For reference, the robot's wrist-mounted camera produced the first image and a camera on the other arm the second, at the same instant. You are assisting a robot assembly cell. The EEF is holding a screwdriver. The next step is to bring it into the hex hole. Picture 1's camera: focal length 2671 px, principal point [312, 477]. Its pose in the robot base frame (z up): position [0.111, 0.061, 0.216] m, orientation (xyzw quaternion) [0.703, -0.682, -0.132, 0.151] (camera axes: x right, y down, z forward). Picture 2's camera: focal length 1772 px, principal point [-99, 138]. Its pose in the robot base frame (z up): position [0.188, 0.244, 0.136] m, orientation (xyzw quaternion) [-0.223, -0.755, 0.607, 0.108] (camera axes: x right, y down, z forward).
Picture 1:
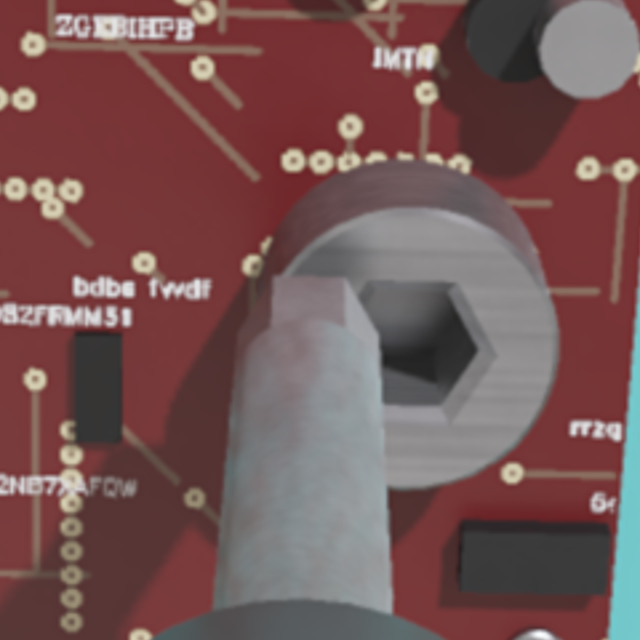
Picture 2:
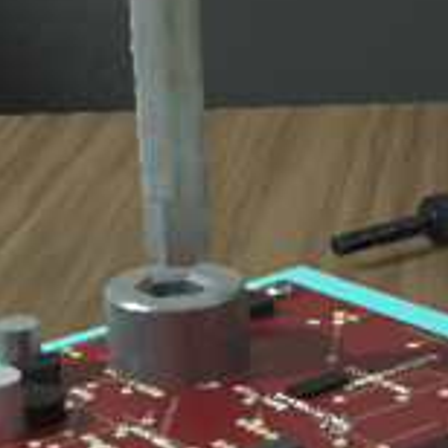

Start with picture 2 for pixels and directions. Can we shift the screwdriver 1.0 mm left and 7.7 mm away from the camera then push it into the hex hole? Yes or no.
Yes. It's already straight, so go ahead.
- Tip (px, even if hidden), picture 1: [308, 331]
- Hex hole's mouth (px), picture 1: [409, 354]
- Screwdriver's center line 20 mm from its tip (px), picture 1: [305, 453]
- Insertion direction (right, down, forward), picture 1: [-0.02, -0.39, 0.92]
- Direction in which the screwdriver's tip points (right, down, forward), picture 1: [0.01, -0.39, 0.92]
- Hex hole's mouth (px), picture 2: [174, 284]
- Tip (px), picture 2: [179, 259]
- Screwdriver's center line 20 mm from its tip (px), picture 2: [170, 117]
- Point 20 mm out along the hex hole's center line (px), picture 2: [163, 147]
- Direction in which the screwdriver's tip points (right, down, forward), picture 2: [0.10, 0.96, 0.26]
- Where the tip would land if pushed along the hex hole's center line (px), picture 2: [182, 302]
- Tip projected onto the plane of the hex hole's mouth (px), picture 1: [306, 298]

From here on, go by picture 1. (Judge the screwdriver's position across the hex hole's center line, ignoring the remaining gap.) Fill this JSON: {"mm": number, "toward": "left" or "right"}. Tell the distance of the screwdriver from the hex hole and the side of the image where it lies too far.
{"mm": 6.3, "toward": "left"}

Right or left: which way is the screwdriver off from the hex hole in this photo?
It's off to the left.
